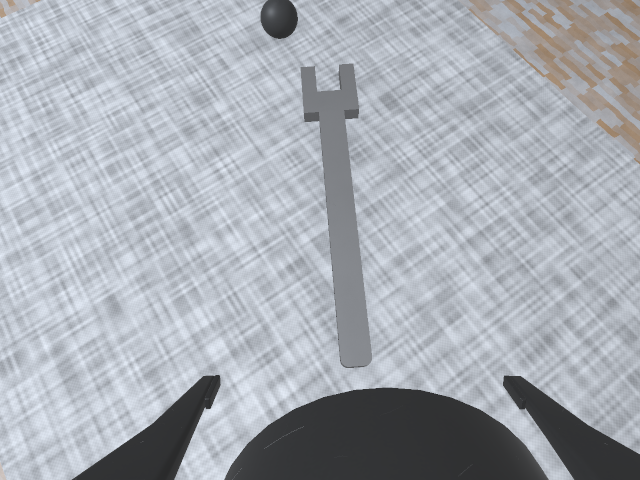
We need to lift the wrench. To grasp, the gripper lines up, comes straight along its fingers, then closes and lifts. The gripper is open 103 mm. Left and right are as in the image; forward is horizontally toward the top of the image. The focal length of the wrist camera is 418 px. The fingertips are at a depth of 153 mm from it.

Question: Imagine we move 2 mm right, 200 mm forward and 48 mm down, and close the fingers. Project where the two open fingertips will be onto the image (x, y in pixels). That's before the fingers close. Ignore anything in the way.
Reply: (267, 55) and (428, 52)

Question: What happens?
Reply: The fingers miss it, and close on air.

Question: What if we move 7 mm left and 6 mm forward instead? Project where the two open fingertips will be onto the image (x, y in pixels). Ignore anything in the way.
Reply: (203, 362) and (481, 362)

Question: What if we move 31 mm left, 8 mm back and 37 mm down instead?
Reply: (170, 400) and (402, 401)

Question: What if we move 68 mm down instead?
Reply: (252, 384) and (451, 385)

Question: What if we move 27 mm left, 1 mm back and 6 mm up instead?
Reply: (140, 382) and (431, 383)

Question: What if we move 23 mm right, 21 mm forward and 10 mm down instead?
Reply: (286, 326) and (541, 326)
